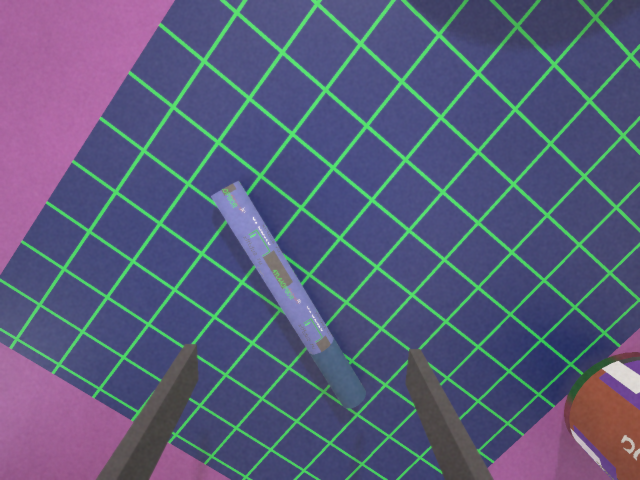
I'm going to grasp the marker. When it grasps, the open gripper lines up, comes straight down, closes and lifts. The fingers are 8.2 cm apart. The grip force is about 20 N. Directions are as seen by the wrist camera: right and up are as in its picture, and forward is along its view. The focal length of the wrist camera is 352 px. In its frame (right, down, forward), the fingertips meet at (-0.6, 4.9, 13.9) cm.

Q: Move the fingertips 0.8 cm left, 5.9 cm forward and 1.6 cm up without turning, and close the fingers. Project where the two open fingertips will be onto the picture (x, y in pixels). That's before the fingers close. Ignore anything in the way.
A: (221, 296) and (367, 300)

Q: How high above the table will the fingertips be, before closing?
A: 0.2 cm

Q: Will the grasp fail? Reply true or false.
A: false
